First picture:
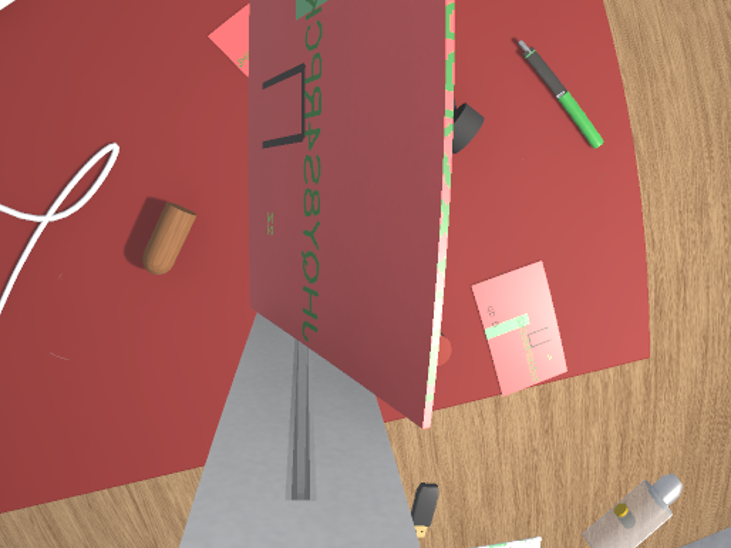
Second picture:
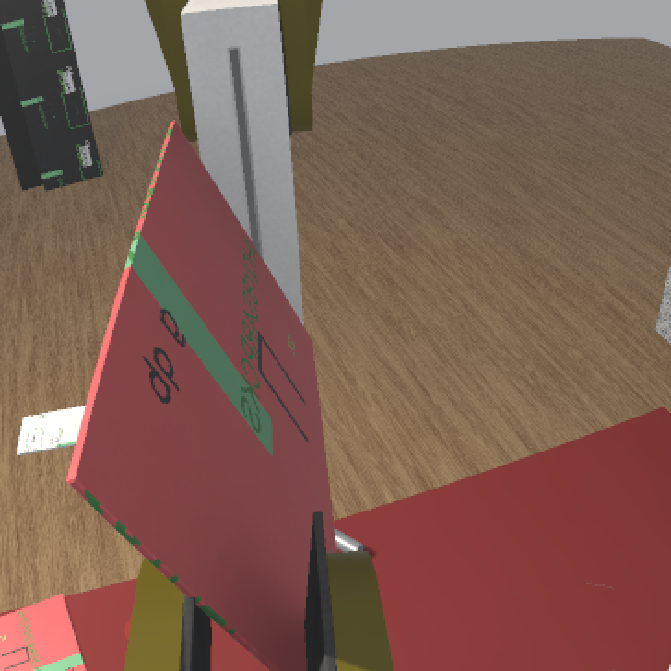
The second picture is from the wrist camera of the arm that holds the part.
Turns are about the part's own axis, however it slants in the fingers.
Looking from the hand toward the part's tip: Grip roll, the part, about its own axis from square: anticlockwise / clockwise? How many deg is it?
28.1° anticlockwise
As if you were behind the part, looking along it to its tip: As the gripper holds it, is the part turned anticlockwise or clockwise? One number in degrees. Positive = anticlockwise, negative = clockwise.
28.1
